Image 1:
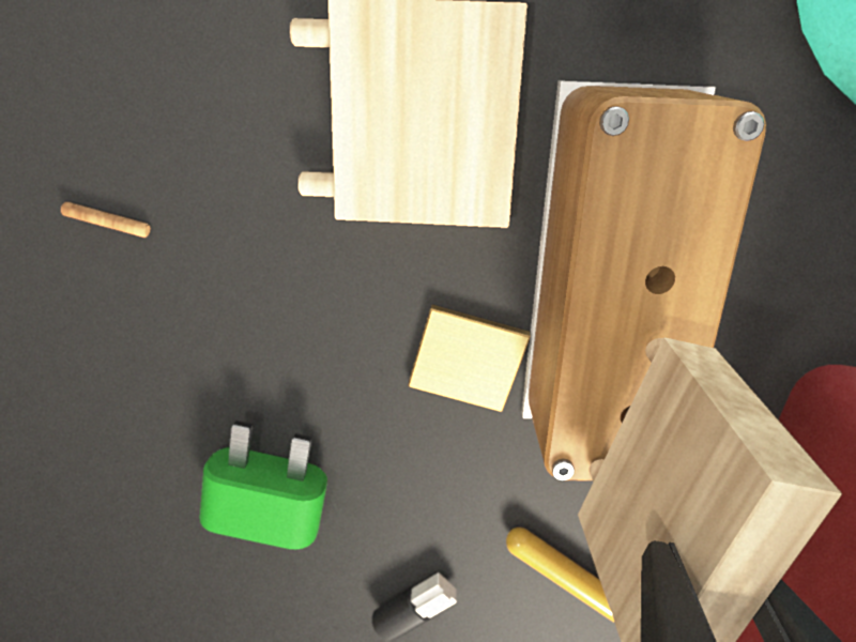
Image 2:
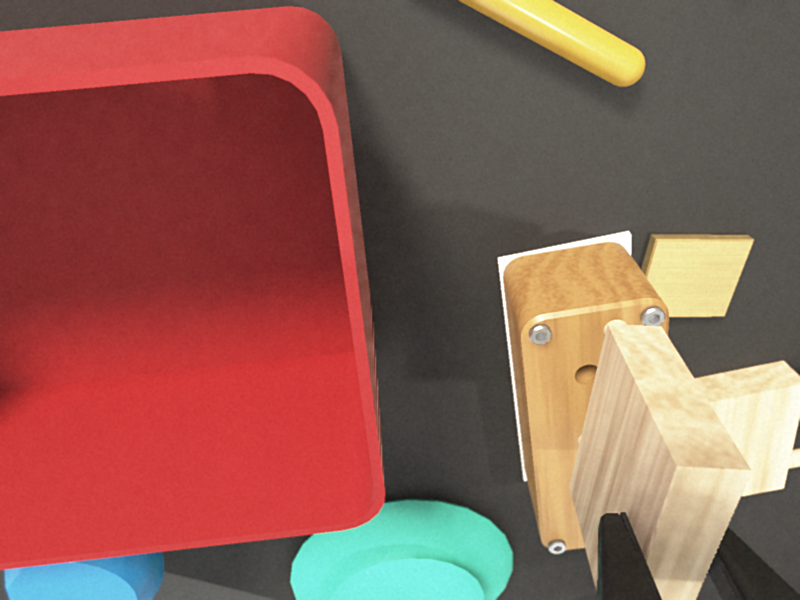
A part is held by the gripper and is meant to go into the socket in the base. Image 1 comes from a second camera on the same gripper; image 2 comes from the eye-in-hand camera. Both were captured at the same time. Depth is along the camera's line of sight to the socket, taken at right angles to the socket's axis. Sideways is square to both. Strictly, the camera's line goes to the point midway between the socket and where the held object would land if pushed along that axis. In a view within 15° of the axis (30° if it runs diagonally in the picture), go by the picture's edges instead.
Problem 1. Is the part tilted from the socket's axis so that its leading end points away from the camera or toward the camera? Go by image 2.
away
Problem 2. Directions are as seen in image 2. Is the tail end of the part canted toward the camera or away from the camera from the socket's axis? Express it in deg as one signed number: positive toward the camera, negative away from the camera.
4
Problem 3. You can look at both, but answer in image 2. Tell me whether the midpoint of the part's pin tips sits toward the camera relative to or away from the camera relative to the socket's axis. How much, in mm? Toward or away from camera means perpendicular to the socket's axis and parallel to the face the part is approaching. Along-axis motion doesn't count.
16.2 mm toward
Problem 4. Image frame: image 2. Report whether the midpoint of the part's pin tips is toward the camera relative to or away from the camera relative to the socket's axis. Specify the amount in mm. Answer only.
16.2 mm toward
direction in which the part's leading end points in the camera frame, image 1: [-0.05, -0.47, 0.88]
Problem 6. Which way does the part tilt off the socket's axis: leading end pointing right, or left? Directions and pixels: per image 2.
right
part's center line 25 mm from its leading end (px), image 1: [658, 469]
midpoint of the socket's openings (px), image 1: [646, 351]
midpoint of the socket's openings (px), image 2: [589, 424]
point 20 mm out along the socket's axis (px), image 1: [671, 387]
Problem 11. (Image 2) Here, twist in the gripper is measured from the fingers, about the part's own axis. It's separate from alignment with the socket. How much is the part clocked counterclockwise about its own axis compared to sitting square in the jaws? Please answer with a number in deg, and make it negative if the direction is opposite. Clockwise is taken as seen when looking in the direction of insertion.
-2
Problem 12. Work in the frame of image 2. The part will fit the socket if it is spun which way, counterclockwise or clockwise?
counterclockwise
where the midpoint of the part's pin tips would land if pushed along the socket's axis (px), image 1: [624, 405]
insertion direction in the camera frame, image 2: [-0.01, -0.54, 0.84]
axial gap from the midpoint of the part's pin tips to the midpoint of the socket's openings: 2.7 mm
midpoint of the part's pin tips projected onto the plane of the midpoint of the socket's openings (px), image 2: [598, 381]
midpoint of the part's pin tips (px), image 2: [601, 387]
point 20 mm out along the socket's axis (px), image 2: [607, 471]
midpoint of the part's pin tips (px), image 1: [627, 410]
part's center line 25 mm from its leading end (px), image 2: [623, 444]
